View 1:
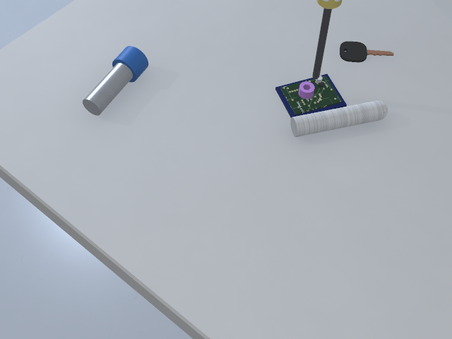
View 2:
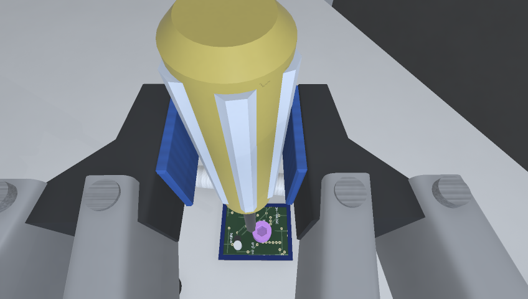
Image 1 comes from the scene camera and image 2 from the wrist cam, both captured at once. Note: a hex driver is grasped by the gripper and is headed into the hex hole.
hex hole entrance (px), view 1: (307, 87)
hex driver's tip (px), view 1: (315, 76)
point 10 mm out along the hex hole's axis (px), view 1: (308, 79)
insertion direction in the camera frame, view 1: [-0.01, 0.57, 0.82]
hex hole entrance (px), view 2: (261, 230)
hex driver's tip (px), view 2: (251, 228)
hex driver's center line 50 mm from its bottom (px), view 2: (249, 210)
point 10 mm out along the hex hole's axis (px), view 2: (262, 227)
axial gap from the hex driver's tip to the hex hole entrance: 10.6 mm
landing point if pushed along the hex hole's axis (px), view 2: (251, 231)
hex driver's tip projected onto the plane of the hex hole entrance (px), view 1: (314, 84)
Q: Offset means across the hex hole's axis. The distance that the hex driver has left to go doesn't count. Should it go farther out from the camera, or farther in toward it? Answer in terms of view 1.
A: Farther in toward the camera, 4.3 mm.
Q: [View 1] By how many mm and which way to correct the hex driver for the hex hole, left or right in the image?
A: 6.3 mm left
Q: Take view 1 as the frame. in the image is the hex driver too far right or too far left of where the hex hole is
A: too far right
